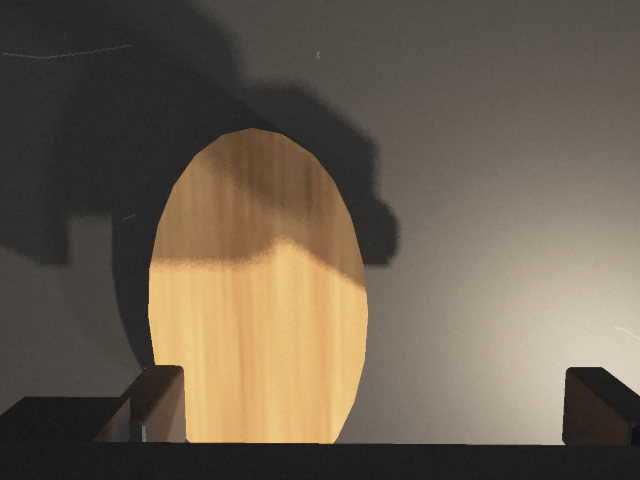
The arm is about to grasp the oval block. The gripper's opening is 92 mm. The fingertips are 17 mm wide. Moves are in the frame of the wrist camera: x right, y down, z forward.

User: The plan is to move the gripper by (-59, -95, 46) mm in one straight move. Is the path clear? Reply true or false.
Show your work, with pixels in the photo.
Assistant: Path of the gripper's tip: (373, 403) to (175, 69)
Height above the table: 73 mm to 15 mm
Nothing is in the way.
Answer: true
